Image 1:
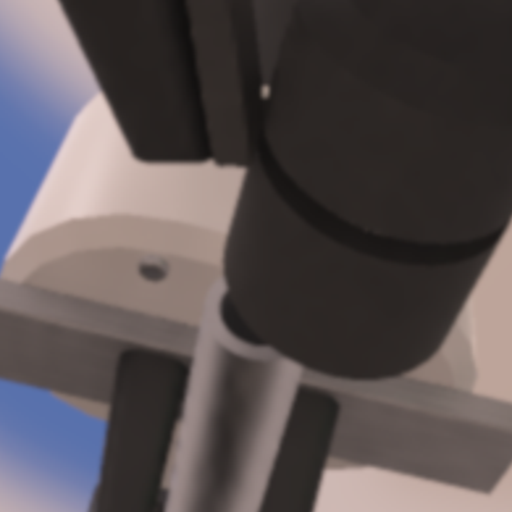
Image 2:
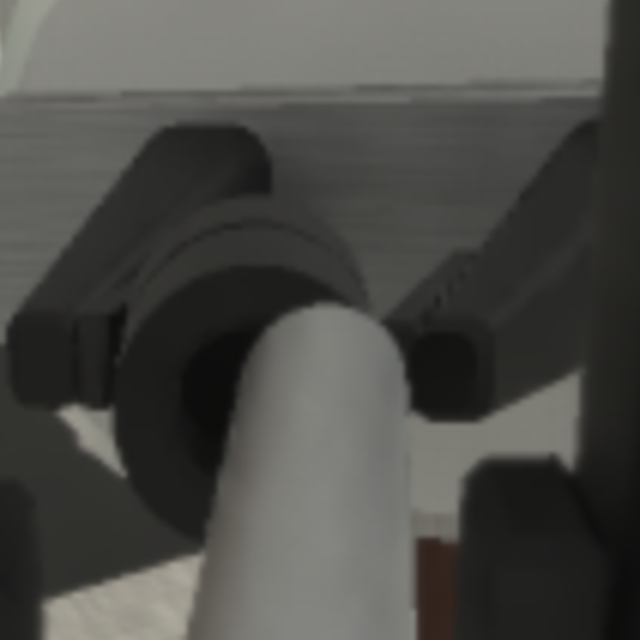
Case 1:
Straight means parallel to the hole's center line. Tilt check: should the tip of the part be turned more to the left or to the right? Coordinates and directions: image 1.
right
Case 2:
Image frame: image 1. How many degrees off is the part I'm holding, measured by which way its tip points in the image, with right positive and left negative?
-3°
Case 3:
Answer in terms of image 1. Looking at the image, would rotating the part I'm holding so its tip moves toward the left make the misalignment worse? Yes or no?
Yes
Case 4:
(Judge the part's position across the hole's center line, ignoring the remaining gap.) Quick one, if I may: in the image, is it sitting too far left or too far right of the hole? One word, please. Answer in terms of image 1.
left
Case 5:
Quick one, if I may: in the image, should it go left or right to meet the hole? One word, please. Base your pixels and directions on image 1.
right
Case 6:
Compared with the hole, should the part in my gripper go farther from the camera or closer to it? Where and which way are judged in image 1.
It should go closer to the camera.
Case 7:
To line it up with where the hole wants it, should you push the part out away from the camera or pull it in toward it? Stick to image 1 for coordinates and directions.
Pull in
